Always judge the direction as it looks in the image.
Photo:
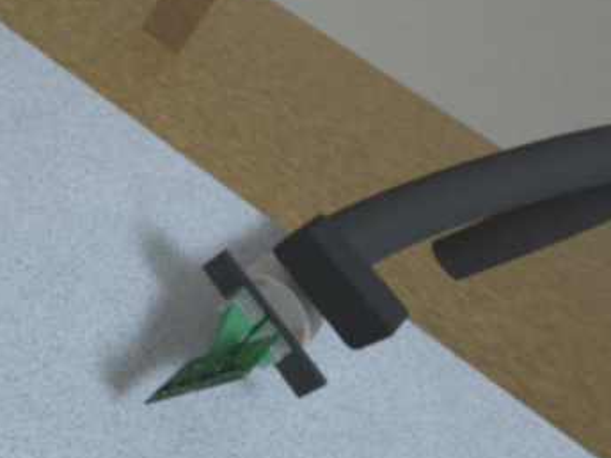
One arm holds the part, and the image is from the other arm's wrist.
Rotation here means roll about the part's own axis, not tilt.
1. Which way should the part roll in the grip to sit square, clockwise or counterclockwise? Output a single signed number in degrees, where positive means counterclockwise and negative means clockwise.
+11
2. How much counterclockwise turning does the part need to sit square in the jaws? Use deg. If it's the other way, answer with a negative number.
+11
